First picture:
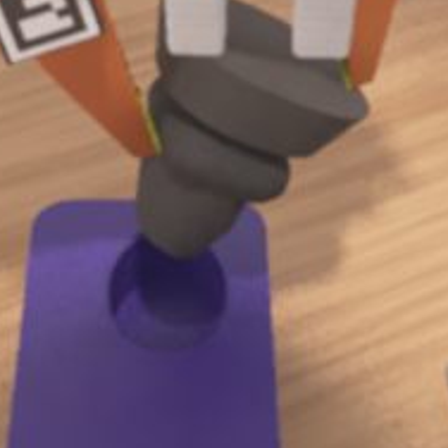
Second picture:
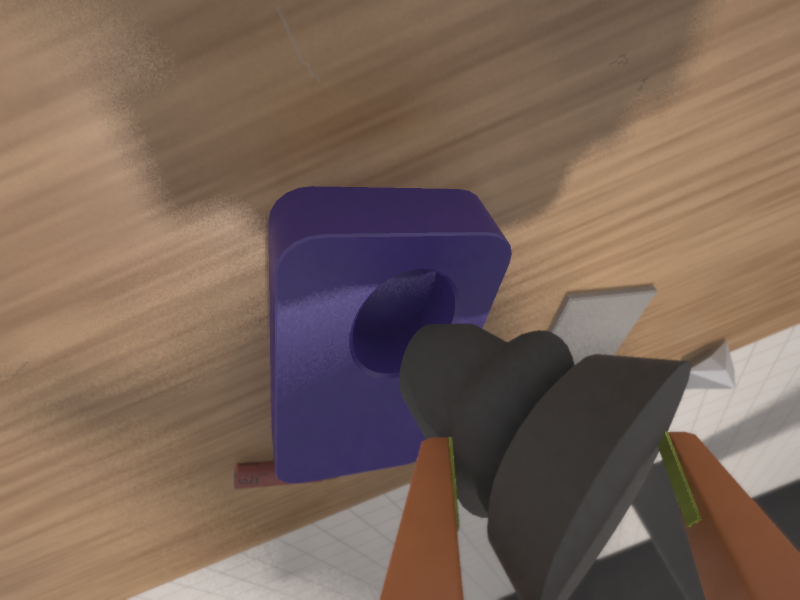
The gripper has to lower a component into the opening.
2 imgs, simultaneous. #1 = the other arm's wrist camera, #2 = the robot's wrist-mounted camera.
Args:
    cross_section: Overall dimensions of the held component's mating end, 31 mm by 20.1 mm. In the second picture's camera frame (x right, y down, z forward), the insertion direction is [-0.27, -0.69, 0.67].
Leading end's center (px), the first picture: [166, 227]
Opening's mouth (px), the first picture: [167, 285]
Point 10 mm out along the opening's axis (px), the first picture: [167, 250]
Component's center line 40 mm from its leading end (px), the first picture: [259, 57]
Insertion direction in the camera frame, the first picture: [-0.02, 0.73, 0.68]
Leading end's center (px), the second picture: [423, 366]
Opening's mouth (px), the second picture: [405, 329]
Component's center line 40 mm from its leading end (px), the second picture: [603, 488]
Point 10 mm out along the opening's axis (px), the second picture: [417, 363]
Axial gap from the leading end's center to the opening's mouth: 13.4 mm
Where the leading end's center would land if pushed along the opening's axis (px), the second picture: [406, 320]
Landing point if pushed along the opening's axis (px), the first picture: [167, 275]
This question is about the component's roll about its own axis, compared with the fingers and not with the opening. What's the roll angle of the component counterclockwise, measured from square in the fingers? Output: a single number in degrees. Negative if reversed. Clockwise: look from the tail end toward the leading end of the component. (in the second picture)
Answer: 3
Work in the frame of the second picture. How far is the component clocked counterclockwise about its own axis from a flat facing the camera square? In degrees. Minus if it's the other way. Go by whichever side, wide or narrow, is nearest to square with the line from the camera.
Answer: -36
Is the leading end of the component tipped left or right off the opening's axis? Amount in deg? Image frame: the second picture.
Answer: Left, 30°
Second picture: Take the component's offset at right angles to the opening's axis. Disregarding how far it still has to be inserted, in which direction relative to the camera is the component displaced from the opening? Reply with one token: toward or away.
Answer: toward
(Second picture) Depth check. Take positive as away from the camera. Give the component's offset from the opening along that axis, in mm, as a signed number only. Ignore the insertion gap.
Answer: -2.7
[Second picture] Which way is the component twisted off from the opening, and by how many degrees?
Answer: Counterclockwise, 8°
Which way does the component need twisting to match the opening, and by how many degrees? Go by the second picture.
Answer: Clockwise, 8°
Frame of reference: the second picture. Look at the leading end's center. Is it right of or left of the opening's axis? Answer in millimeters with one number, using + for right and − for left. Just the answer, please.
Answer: 1.0
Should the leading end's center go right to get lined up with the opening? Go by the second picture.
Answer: No
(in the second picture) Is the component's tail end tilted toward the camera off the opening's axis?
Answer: Yes
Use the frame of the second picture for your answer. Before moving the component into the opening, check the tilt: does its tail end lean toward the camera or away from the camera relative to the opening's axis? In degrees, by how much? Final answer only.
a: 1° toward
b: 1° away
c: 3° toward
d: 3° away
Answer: c
